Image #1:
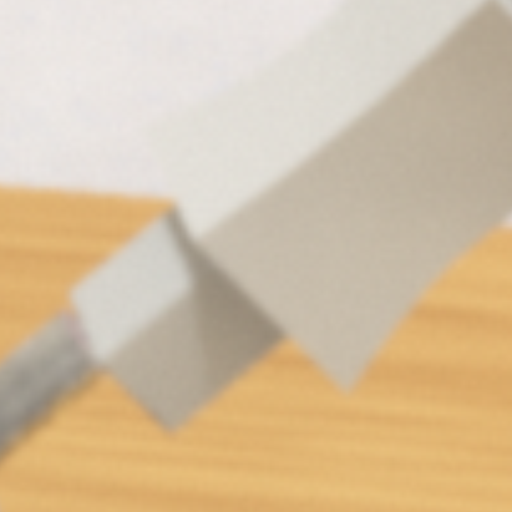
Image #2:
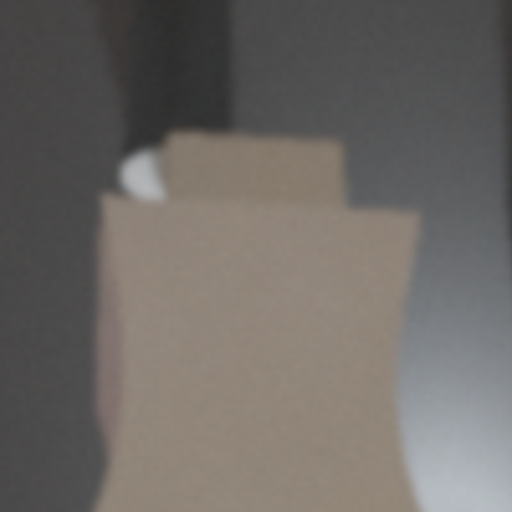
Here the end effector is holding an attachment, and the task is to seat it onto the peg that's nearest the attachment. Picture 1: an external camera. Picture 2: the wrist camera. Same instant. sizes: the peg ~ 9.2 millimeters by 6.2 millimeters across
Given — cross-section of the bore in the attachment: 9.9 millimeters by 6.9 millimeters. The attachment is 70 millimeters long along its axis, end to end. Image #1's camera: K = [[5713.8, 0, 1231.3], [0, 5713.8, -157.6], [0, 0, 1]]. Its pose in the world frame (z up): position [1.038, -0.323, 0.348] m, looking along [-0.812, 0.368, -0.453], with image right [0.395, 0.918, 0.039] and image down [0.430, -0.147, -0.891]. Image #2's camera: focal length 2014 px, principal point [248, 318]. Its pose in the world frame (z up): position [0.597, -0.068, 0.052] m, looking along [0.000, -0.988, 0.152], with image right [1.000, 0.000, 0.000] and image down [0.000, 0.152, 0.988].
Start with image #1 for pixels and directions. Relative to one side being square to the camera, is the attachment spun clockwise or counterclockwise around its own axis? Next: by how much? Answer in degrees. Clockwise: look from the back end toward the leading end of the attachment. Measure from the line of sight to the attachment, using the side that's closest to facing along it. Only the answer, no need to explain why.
counterclockwise, 28°
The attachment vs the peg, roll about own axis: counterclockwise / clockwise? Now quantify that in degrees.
clockwise, 4°
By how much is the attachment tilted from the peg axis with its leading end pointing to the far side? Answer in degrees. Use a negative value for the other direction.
0
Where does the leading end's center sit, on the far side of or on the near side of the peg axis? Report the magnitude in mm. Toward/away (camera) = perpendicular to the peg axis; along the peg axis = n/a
near side, 5 mm
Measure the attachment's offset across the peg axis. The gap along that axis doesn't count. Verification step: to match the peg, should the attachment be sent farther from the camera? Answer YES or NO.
YES
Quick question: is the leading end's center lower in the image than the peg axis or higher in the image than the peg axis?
lower
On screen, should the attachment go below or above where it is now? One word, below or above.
above
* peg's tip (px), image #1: [85, 341]
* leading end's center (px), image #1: [119, 363]
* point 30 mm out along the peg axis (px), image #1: [337, 129]
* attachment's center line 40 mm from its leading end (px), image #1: [459, 81]
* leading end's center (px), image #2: [250, 187]
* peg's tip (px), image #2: [177, 176]
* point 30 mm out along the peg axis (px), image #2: [166, 451]
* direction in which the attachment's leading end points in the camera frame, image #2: [0.00, -0.70, 0.71]
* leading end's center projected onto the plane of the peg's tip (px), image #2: [250, 173]
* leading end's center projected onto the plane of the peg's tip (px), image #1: [103, 376]
